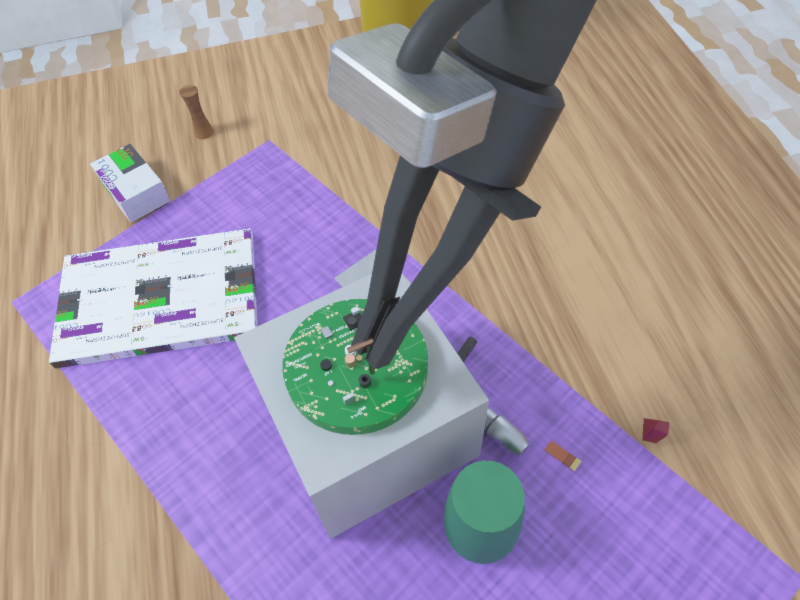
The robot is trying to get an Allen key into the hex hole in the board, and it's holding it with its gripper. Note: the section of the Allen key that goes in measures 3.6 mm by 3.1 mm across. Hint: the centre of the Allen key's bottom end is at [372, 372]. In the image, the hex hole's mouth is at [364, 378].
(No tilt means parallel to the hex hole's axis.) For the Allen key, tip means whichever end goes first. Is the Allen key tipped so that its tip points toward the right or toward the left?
Its tip points toward the left.

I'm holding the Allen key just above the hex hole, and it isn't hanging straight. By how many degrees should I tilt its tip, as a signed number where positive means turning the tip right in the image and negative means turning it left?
1.7°

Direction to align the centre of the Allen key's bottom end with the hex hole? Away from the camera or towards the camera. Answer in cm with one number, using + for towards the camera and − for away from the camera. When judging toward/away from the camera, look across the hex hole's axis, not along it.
0.2

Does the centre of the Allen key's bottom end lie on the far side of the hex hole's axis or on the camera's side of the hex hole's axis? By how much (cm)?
far side, 0.2 cm

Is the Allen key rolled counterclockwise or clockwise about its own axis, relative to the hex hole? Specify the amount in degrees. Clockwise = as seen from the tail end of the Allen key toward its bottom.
Can't tell exactly from this view: probably between 16.0° clockwise and 27.0° counterclockwise. A closer look or another angle would help.

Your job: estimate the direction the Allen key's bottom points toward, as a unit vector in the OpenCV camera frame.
[0.01, 0.54, 0.84]

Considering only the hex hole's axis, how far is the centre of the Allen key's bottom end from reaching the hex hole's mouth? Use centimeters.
0.2 cm

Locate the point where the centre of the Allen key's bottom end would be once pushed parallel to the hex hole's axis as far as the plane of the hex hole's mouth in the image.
[372, 374]
